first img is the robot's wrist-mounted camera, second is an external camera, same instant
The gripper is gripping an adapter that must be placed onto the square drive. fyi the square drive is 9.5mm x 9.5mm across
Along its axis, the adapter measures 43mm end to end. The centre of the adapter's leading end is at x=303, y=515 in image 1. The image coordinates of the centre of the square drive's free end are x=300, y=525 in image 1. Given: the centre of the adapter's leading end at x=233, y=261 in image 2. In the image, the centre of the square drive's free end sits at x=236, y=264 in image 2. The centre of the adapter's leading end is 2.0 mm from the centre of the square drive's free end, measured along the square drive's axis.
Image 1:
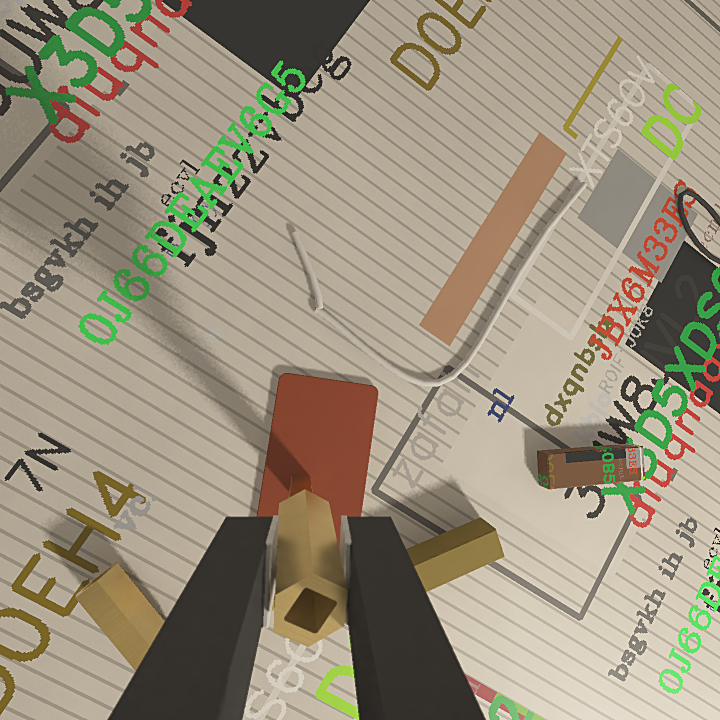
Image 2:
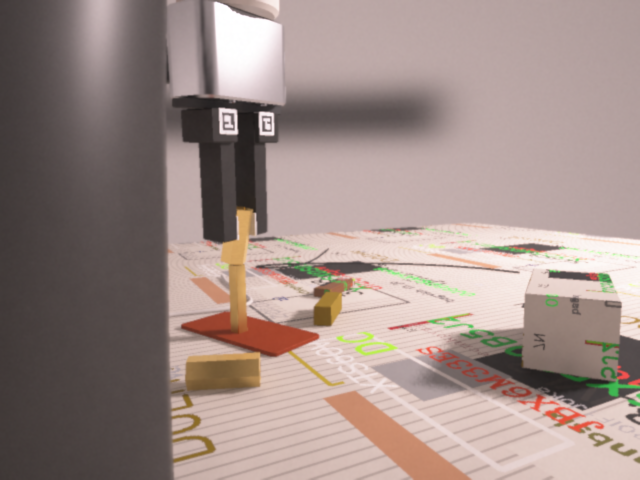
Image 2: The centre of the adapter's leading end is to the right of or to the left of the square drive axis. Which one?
Left
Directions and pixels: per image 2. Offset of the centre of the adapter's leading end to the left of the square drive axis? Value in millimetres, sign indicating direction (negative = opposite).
3
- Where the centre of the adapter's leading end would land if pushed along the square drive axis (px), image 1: x=303, y=513
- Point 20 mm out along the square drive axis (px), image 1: x=301, y=551
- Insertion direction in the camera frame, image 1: [-0.17, 0.05, 0.99]
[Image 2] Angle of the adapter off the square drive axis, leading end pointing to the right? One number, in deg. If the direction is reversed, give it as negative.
-9.5
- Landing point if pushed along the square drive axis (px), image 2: x=233, y=264
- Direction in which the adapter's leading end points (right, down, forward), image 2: [-0.17, 0.97, 0.20]
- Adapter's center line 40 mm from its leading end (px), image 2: x=239, y=211
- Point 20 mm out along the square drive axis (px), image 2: x=235, y=239
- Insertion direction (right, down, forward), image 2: [0.01, 0.99, 0.13]
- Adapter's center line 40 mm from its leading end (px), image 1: x=310, y=602
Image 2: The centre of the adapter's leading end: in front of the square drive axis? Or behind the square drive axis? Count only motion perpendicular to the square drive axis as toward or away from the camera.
Behind
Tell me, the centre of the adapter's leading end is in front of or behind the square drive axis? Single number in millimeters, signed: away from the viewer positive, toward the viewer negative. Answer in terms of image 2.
4
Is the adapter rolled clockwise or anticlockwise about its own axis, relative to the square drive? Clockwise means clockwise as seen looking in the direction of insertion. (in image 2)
Clockwise
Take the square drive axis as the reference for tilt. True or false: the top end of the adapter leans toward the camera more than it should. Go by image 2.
True
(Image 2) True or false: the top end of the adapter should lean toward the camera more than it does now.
False
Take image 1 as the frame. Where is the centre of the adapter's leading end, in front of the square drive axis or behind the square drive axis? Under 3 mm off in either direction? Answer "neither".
In front
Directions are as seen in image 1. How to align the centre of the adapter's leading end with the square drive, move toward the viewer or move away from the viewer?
Away
